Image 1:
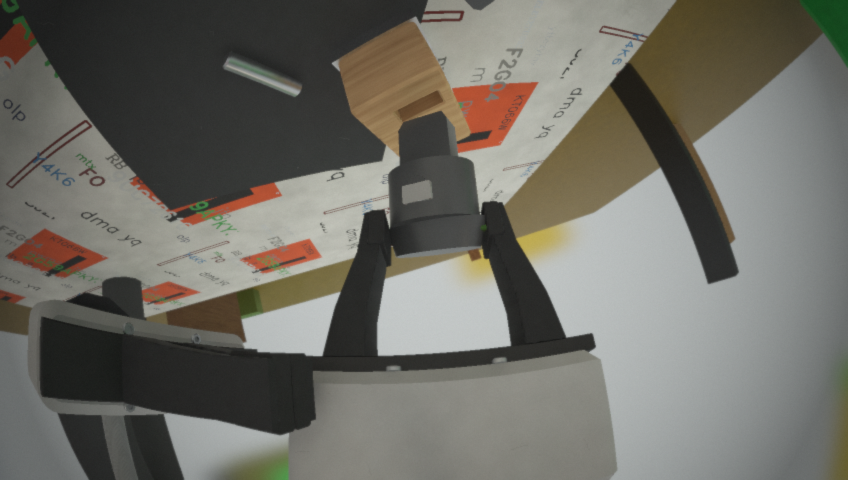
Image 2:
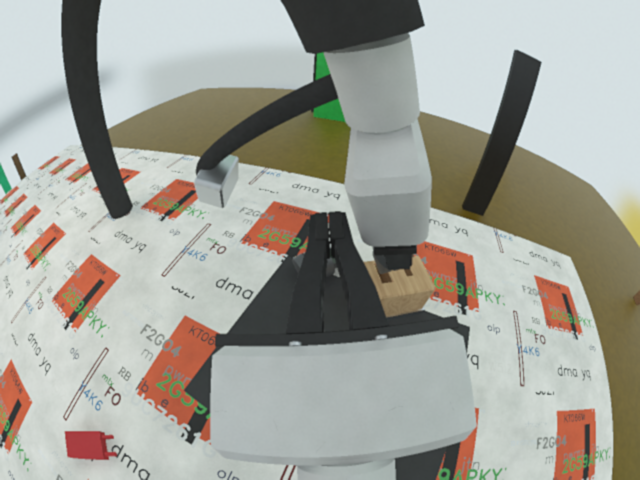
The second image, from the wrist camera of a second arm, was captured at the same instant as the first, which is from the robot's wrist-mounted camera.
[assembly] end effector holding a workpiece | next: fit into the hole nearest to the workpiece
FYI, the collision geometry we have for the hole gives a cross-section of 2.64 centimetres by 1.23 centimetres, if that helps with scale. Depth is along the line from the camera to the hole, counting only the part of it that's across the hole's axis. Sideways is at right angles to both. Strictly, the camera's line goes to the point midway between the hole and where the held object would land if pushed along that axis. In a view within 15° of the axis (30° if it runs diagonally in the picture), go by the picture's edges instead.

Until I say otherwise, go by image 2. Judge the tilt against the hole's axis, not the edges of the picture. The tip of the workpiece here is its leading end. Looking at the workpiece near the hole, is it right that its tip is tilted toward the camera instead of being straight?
No
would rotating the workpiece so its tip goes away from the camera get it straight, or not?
no
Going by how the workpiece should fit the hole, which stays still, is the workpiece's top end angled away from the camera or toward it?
The top end is angled 12.9 degrees toward the camera.
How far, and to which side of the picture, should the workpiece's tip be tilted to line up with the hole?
8.6° to the right
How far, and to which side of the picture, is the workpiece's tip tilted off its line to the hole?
8.6° to the left
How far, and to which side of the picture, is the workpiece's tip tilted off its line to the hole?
8.6° to the left
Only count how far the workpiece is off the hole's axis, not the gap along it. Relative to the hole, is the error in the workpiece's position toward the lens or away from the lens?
Toward the lens
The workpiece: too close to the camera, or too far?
Too close
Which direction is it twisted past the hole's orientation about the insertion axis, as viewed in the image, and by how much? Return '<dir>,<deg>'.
counterclockwise,6.2
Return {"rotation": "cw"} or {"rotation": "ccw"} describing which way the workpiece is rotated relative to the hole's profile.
{"rotation": "ccw"}
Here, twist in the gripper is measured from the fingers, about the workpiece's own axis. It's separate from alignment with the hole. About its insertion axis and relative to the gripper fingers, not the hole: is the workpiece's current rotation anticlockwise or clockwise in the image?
anticlockwise
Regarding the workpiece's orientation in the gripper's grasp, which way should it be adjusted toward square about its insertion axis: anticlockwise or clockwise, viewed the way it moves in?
Clockwise
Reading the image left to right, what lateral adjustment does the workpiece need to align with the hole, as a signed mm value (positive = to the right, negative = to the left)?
+6.9 mm
